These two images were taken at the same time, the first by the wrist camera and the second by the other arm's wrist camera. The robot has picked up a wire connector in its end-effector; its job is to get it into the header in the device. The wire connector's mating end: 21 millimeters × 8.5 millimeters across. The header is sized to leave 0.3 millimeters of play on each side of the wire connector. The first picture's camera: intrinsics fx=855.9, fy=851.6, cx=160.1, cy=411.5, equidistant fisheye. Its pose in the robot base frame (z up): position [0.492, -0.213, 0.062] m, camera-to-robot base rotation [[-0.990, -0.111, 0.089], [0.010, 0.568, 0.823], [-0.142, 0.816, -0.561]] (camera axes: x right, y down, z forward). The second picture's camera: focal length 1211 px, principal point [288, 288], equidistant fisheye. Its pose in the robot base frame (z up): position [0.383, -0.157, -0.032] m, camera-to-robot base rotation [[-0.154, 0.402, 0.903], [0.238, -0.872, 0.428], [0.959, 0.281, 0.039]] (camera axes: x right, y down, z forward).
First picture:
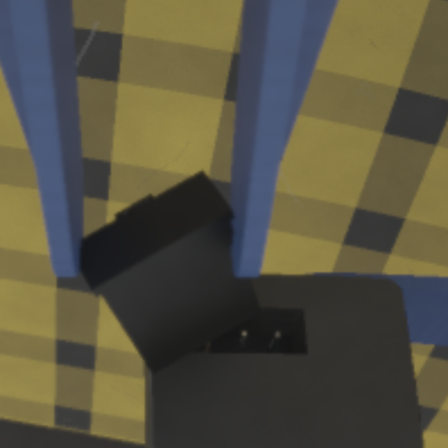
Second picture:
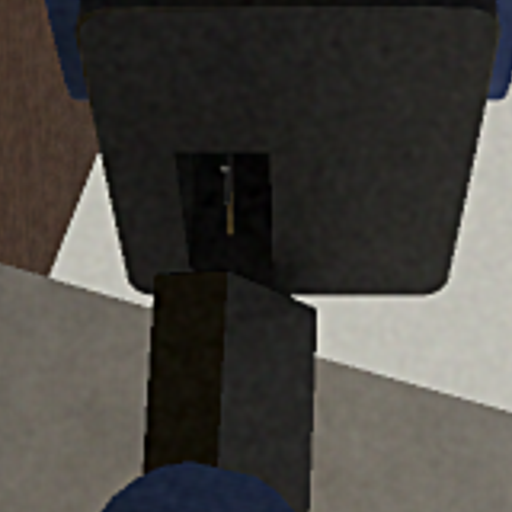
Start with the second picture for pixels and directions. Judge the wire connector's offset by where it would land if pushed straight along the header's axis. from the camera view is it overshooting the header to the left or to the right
to the right

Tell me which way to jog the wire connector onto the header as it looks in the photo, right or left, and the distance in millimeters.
Left, 2 millimeters

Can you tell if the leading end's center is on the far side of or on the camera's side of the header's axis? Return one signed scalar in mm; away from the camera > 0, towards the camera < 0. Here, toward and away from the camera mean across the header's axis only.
+9

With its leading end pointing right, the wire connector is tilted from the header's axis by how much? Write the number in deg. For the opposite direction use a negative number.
+1

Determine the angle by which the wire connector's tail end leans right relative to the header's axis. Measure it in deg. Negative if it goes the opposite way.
-1

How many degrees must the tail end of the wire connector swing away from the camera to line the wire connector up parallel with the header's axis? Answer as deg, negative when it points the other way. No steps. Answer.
-19

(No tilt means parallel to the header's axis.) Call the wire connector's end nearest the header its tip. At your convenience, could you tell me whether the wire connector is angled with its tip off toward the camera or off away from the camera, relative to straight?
Toward

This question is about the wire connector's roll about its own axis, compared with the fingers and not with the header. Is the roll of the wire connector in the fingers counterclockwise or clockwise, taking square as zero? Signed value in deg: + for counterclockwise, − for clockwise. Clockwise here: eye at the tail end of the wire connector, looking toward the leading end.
+26

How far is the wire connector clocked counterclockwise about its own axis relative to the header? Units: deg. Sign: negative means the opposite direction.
+26

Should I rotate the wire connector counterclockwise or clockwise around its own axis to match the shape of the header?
clockwise

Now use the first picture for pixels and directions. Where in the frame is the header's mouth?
[245, 329]

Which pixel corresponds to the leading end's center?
[196, 325]

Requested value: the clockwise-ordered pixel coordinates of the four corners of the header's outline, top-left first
[183, 305], [303, 308], [308, 354], [185, 352]

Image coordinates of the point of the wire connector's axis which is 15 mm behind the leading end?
[174, 280]

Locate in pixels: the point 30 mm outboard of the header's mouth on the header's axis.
[277, 238]

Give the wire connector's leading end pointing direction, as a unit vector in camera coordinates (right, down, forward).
[0.26, 0.38, 0.89]

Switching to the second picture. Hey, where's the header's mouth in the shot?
[227, 215]

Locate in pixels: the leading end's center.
[240, 291]

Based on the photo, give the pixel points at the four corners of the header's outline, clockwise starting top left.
[174, 152], [270, 152], [272, 270], [190, 270]

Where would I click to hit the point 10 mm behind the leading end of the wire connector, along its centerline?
[235, 384]

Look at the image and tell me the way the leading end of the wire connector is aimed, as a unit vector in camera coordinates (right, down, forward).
[0.04, -0.98, 0.20]

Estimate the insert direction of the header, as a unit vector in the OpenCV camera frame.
[0.00, -0.86, 0.50]

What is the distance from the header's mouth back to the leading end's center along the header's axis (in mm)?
4

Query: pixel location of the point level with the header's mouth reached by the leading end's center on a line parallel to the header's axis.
[241, 262]

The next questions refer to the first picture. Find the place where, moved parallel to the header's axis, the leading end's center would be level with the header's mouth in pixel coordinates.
[193, 334]

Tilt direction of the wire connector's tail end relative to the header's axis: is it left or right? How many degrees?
19° left

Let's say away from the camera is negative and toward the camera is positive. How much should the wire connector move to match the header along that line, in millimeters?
-4 mm

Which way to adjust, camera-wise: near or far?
Far.
